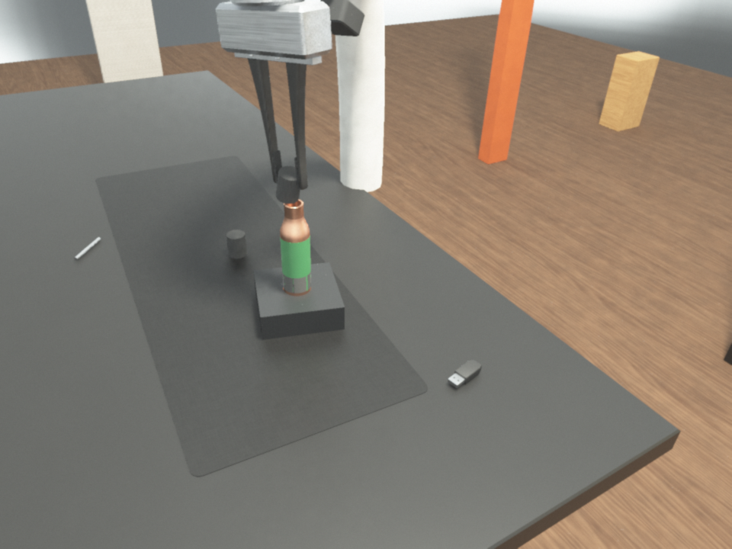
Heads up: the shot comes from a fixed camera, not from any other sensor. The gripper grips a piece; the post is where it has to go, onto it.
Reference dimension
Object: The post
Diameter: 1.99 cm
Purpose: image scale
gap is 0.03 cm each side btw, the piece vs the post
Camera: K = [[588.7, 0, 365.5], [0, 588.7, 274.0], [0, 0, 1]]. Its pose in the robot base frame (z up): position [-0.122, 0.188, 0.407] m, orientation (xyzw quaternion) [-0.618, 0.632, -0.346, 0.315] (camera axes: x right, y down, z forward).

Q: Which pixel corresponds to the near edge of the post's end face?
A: (293, 207)
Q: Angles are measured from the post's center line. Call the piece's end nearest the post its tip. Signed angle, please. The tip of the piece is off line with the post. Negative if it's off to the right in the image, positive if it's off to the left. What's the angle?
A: 8°
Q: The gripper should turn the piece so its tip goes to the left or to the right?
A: So the tip goes to the right.
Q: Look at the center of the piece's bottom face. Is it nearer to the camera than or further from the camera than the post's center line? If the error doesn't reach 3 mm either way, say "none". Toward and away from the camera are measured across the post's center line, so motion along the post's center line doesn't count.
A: Further
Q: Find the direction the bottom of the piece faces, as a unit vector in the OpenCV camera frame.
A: [-0.20, 0.69, 0.70]
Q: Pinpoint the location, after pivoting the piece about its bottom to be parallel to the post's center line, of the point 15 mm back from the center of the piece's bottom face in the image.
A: (286, 183)
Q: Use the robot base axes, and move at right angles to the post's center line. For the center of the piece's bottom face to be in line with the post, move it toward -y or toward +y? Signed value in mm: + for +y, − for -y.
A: -7
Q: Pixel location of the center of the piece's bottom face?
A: (287, 196)
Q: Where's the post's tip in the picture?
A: (293, 203)
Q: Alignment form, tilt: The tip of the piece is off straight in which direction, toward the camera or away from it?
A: The tip is off straight by 12° away from the camera.
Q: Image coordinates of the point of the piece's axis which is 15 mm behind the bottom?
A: (288, 184)
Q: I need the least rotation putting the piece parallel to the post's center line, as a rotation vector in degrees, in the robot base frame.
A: [-9, 11, 0]
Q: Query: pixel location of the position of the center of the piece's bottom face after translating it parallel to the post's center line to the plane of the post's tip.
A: (287, 200)
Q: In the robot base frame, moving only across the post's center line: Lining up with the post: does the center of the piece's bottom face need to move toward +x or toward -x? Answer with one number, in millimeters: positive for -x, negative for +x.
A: 6
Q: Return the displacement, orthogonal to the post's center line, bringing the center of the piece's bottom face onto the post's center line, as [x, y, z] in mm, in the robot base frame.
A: [-6.2, -6.6, 0.0]
